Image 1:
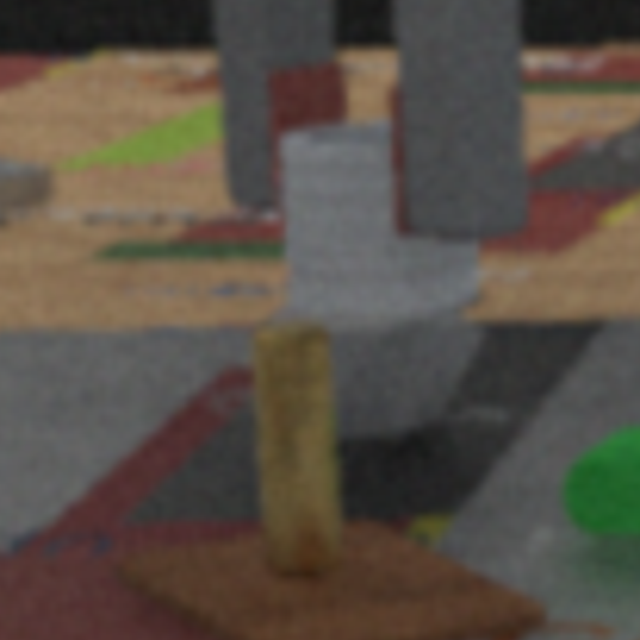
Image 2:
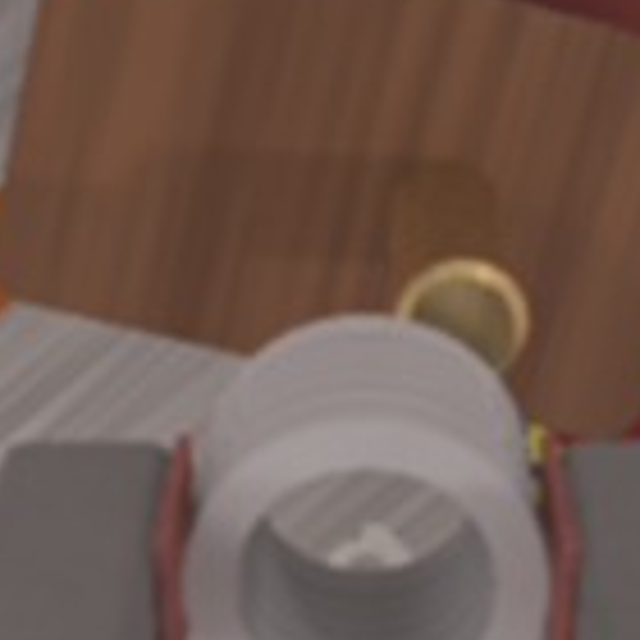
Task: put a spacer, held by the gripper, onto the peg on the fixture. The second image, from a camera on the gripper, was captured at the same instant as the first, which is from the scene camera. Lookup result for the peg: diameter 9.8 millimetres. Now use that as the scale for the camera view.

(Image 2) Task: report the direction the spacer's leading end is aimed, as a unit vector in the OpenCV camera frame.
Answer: [0.00, -0.37, 0.93]

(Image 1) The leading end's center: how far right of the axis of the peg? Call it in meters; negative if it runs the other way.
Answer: 0.0122

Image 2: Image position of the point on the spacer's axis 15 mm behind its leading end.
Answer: (365, 552)

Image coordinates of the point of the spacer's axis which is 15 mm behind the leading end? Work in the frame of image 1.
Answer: (378, 179)

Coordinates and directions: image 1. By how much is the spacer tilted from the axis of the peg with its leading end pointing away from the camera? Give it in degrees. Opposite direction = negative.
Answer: 0

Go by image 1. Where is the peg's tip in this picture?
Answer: (289, 326)

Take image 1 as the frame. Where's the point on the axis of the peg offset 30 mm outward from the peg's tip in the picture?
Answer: (274, 86)

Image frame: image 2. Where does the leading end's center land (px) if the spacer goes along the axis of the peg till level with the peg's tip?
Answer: (365, 452)

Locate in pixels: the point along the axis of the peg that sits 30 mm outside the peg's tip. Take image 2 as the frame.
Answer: (482, 490)

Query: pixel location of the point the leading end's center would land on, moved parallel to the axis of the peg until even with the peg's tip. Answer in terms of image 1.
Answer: (386, 320)

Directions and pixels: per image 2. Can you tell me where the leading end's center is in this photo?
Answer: (365, 466)

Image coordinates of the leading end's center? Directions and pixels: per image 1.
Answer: (385, 298)

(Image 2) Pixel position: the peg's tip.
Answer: (461, 328)
